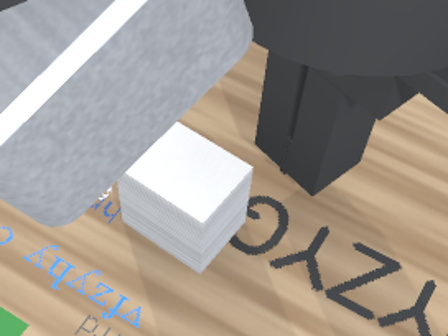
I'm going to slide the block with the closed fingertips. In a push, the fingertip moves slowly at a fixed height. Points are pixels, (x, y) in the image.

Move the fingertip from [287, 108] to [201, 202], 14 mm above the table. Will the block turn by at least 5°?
Yes.
